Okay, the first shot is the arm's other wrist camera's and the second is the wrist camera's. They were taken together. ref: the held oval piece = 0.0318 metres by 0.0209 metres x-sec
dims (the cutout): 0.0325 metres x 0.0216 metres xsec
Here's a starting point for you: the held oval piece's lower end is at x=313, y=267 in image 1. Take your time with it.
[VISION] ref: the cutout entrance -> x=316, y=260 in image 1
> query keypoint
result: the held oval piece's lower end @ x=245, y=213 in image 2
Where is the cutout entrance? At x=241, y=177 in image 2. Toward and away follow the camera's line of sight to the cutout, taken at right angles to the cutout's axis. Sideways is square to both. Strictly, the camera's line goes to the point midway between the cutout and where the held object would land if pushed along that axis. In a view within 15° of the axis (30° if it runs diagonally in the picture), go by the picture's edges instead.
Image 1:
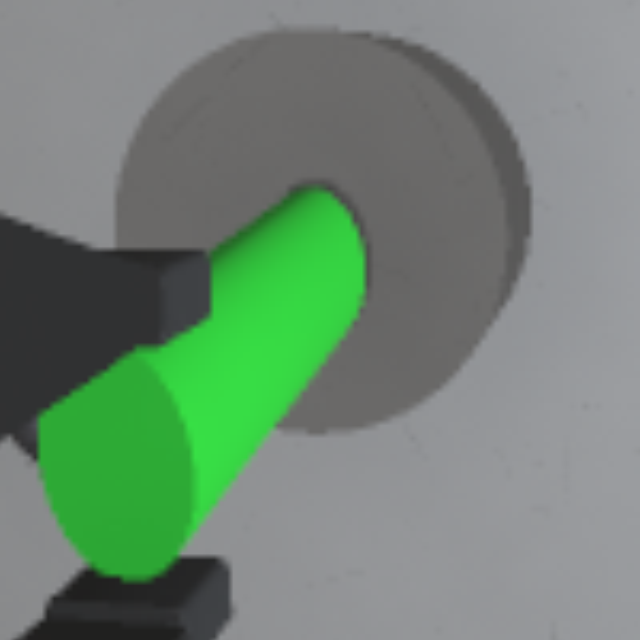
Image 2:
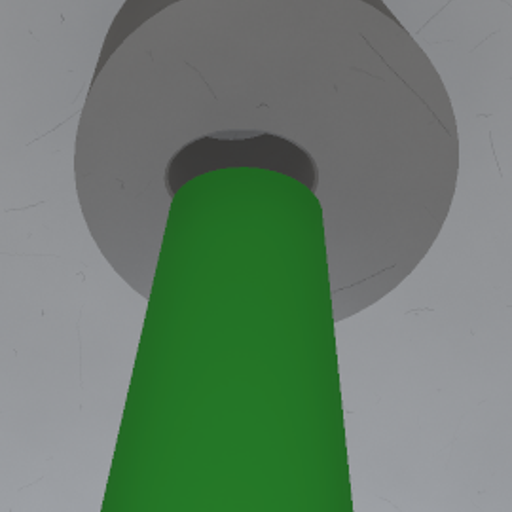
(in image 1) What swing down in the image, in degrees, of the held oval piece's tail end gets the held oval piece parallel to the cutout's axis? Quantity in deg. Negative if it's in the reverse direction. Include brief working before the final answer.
Leading end at x=313, y=267
50 mm back along its center line: x=246, y=333
If it were straight, that would be at x=240, y=308
The difference has a component of 24.5 px down in the image
At about 6.13 px/mm, that's 24.5 / 6.13 = 4.0 mm
Its tail end leans asin(4.0 / 50) = 5° that way, so its leading end points up in the image
=> -5
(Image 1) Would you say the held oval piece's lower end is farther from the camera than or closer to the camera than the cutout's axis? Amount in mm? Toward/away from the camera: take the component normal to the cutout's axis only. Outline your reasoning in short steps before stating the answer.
Image 1: leading end at x=313, y=267, cutout at x=316, y=260
Image 2: leading end at x=245, y=213, cutout at x=241, y=177
Let g be the gap along the axis, d the offset away from image 1's camera, and s the offset downward in image 1
s ≈ 0.9 mm
In image 1 it looks 1.2 mm out along the axis: 0.27 g + 0.96 d - 0.01 s = 1.2
In image 2 it looks 7.4 mm out along the axis: 0.41 g - 0.85 d + 0.33 s = 7.4
Solving: g = 12.6 mm, d = -2.3 mm
=> 2.3 mm closer
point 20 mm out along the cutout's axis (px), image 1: x=292, y=273
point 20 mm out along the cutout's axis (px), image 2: x=246, y=218
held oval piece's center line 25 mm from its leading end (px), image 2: x=242, y=274
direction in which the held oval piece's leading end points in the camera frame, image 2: [0.08, -0.30, 0.95]
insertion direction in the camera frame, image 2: [0.00, -0.29, 0.96]
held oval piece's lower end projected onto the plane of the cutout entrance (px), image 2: x=242, y=188
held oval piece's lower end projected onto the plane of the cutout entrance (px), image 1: x=327, y=259
